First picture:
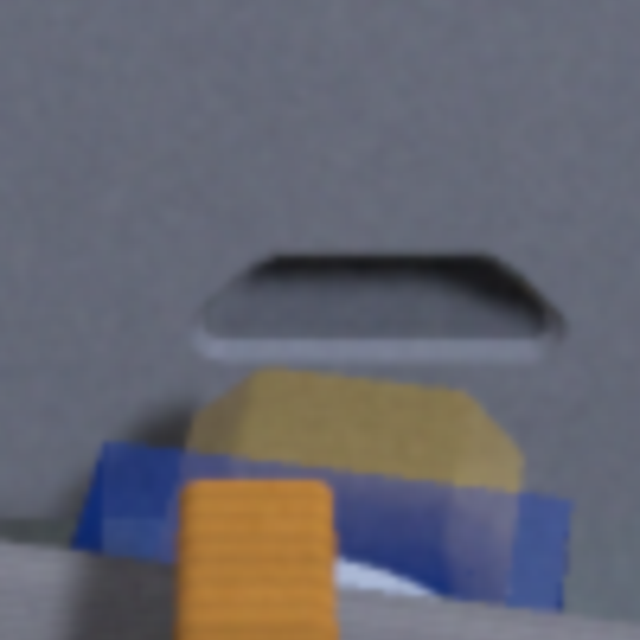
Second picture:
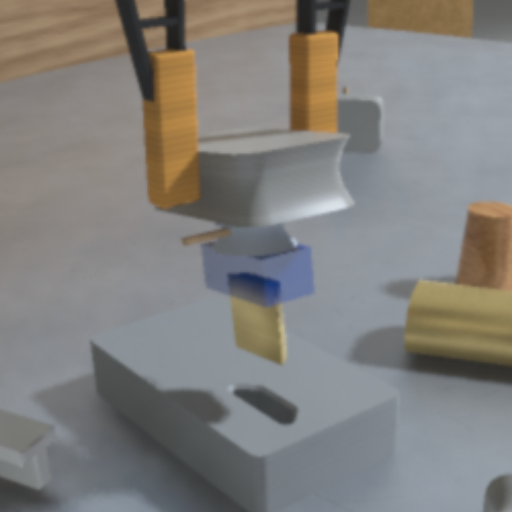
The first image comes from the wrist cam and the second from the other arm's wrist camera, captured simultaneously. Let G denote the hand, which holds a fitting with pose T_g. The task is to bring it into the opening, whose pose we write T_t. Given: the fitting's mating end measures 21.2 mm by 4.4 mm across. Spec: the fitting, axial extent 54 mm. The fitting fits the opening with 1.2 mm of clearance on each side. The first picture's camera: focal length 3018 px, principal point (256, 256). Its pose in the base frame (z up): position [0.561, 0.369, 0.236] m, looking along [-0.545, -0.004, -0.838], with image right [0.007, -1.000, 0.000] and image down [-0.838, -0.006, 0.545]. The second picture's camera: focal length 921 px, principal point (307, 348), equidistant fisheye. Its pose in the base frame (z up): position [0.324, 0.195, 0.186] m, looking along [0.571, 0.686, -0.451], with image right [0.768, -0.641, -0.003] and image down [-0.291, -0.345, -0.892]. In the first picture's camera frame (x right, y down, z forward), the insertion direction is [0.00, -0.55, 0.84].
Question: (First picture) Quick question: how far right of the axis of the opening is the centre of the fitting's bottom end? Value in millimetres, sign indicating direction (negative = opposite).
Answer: -1

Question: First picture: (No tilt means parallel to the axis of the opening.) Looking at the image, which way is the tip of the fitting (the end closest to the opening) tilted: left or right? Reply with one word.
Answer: right

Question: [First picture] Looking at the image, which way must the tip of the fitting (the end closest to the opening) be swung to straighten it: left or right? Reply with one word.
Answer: left

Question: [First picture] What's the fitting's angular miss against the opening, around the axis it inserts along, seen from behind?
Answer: 3 degrees clockwise

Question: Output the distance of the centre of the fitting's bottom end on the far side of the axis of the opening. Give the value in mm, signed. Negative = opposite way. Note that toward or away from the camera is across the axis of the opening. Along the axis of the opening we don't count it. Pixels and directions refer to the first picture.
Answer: -1

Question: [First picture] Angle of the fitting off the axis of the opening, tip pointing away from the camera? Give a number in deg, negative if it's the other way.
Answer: 2
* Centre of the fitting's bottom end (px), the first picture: (361, 405)
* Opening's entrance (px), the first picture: (378, 307)
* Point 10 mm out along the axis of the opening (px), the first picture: (383, 393)
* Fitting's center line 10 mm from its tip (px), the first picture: (342, 498)
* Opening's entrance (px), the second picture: (266, 401)
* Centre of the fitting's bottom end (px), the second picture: (265, 353)
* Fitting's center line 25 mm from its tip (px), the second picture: (255, 258)
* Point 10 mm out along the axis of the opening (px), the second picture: (265, 367)
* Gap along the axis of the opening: 13 mm
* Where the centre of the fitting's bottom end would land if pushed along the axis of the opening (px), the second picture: (266, 397)
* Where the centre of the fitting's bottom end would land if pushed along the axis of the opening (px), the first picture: (355, 293)

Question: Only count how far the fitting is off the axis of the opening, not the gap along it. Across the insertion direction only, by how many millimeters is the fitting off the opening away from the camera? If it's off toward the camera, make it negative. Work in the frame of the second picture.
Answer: +2 mm
